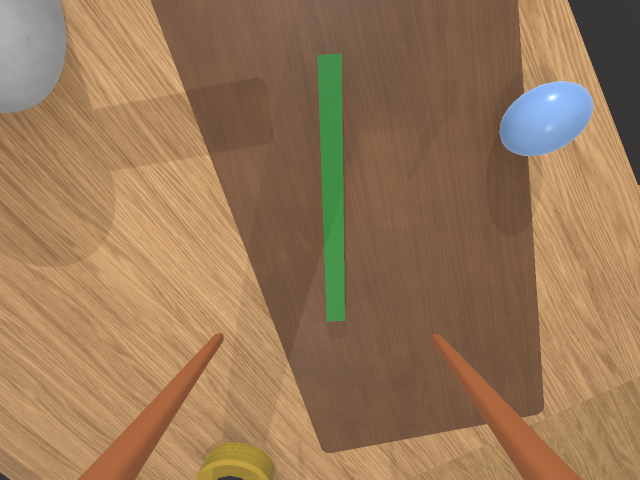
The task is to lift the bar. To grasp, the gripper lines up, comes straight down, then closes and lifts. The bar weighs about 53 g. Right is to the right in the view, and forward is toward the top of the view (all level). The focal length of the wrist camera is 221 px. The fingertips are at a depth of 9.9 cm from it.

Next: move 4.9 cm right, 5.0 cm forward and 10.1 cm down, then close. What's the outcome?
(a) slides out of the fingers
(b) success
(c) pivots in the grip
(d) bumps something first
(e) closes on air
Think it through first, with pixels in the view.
Open fingertips: (329, 205) and (441, 204)
Their height above the table: 1.0 cm
Way in: a finger hits the bar at (326, 204).
Answer: d

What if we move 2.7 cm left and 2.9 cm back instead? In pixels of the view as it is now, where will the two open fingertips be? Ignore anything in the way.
(174, 387) and (366, 389)

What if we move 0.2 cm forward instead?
(222, 332) and (432, 333)

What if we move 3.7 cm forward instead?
(214, 259) and (442, 258)

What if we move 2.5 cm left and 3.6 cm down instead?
(209, 297) and (360, 296)
